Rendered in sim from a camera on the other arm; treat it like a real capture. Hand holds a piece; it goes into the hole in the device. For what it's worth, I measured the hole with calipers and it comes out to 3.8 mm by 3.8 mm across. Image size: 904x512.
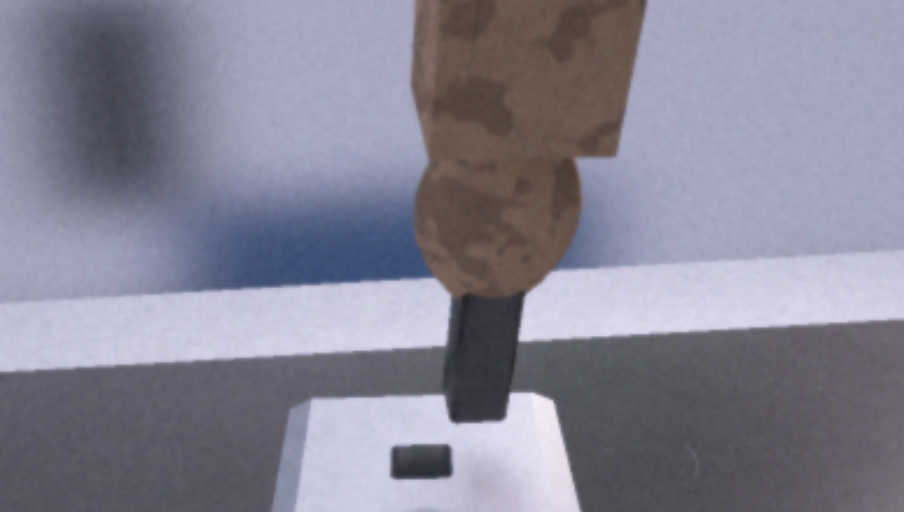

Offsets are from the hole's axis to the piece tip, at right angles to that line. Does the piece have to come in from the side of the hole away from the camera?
Yes

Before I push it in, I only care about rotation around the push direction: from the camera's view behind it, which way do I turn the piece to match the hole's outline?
Clockwise

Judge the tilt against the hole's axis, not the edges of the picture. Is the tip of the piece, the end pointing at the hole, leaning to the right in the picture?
No

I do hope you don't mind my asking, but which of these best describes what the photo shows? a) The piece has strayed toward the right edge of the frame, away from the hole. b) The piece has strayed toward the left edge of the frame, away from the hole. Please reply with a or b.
a

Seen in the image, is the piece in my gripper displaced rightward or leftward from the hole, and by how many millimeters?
Rightward, 3 mm

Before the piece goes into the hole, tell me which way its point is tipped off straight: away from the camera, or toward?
Away

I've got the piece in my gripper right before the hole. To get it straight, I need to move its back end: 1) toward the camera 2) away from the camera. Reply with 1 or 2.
2

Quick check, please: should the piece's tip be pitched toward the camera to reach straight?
Yes
